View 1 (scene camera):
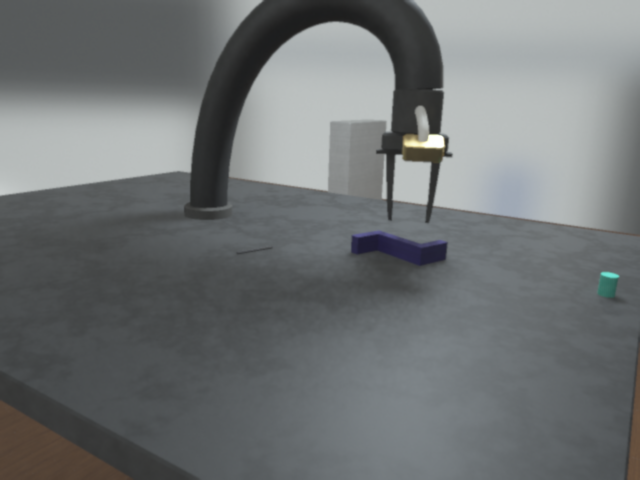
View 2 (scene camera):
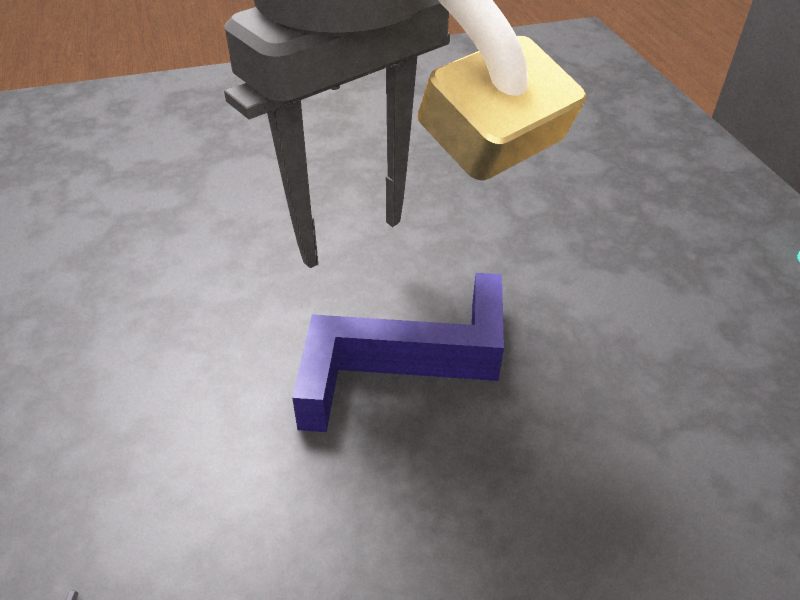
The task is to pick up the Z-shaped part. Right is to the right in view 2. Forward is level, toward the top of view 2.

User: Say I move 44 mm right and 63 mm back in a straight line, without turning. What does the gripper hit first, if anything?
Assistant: Nothing
